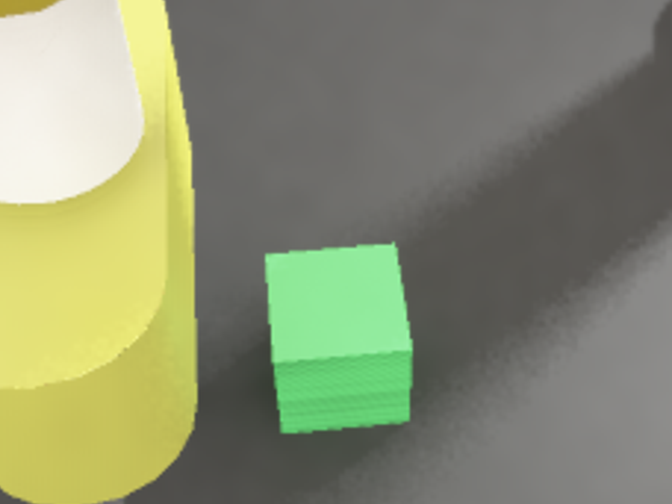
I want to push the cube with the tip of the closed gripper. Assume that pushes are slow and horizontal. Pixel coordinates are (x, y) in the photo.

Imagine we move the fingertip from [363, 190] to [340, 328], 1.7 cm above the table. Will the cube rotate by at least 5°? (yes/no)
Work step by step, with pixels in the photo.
In the photo, it goes mostly down.
The center of mass is at [338, 339].
The push's line passes through the center of mass.
Pushing down, through the center of mass, slides it with almost no turn.
Answer: no
